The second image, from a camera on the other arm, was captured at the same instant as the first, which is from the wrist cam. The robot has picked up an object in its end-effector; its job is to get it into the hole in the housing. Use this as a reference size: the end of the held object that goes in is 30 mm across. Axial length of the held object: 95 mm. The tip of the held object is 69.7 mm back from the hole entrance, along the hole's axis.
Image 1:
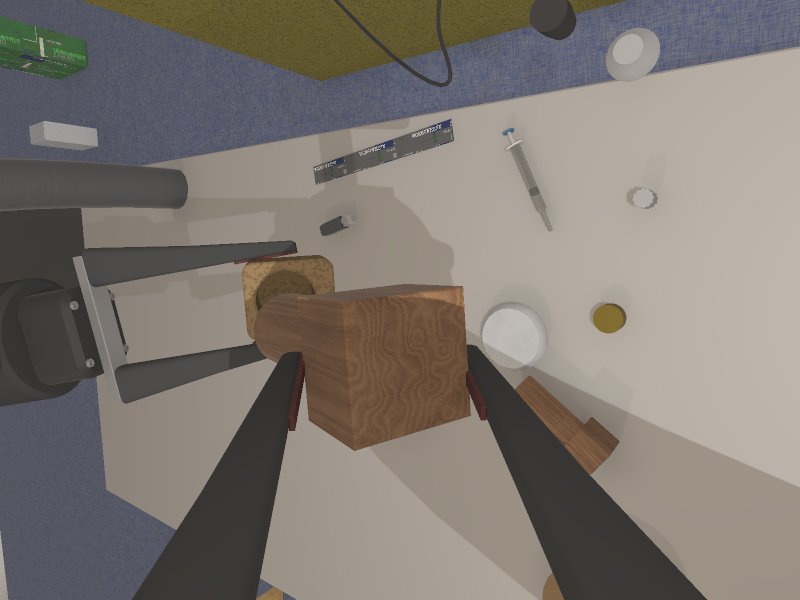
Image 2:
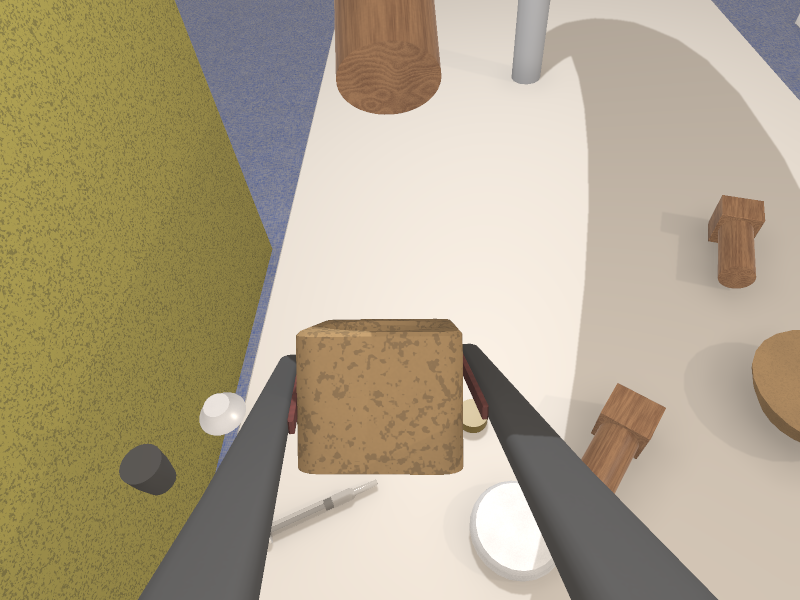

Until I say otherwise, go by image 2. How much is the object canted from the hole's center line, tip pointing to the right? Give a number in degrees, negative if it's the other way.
+2
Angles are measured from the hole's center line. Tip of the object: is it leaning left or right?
Right.
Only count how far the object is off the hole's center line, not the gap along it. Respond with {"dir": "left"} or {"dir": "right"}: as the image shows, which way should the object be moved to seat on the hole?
{"dir": "left"}
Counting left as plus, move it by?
2.1 mm
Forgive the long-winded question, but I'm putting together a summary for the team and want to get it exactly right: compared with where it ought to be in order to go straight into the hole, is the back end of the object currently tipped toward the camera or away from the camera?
Away
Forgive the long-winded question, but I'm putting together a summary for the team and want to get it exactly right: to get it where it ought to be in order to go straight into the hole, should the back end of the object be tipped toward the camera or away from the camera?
Toward
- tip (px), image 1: (289, 328)
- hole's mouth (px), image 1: (286, 300)
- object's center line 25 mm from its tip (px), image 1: (311, 335)
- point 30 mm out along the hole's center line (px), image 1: (287, 308)
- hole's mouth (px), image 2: (384, 325)
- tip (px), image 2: (388, 81)
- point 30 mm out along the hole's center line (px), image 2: (383, 221)
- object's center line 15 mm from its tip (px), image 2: (386, 38)
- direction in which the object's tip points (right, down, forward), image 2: [0.06, 0.96, -0.29]
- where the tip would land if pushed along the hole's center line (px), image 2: (391, 325)
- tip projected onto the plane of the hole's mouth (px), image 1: (286, 304)
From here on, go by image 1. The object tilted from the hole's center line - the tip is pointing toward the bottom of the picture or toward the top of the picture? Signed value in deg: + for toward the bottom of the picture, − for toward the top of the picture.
+4
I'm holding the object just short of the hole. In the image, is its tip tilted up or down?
Down
